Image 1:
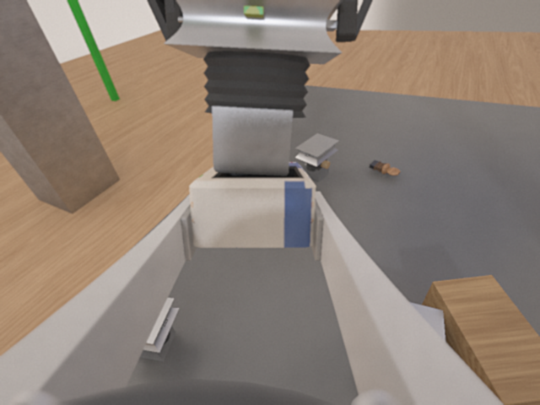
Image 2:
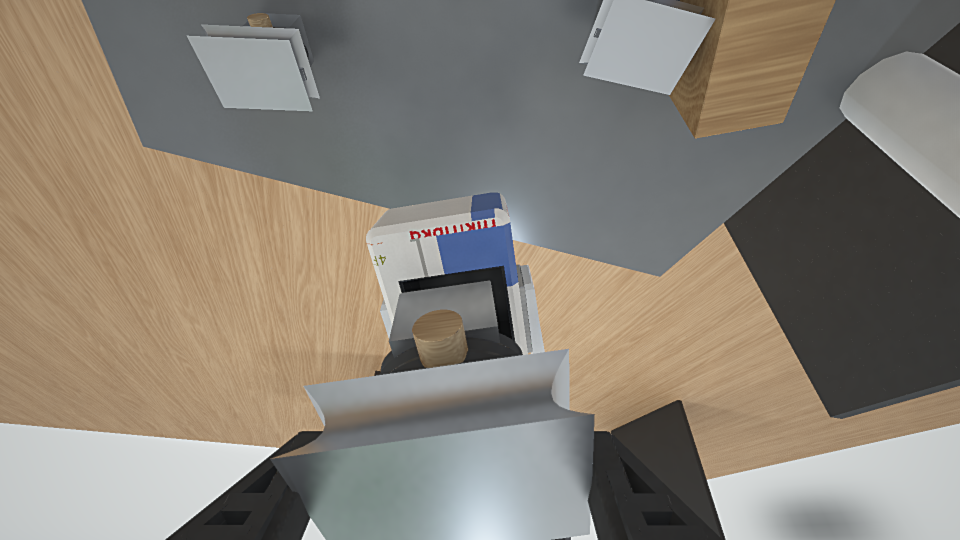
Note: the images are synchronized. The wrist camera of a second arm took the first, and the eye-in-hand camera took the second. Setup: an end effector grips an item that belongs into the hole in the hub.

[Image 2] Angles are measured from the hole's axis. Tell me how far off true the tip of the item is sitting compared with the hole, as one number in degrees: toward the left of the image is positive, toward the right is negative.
4°
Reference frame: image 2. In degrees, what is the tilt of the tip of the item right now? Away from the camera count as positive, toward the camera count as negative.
-5°
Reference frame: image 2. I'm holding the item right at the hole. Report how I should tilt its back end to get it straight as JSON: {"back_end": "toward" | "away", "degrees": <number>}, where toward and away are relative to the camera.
{"back_end": "toward", "degrees": 5}
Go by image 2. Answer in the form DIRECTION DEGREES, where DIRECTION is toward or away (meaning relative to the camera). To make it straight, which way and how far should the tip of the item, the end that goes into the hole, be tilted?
away 5
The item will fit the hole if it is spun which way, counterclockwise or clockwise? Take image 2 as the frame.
counterclockwise
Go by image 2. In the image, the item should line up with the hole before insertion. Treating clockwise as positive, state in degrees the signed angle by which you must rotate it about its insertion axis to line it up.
-2°
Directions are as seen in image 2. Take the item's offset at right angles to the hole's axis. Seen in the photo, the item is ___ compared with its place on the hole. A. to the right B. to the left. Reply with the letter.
B
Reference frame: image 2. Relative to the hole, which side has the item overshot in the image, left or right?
Left
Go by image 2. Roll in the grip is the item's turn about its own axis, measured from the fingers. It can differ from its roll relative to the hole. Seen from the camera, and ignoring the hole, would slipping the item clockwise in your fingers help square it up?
Yes
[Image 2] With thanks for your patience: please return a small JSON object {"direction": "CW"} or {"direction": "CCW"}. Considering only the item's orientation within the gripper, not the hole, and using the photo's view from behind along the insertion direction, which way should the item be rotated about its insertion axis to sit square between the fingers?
{"direction": "CW"}
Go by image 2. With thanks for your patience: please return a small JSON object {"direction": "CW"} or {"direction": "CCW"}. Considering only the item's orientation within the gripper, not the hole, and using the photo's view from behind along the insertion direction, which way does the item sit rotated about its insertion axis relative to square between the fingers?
{"direction": "CCW"}
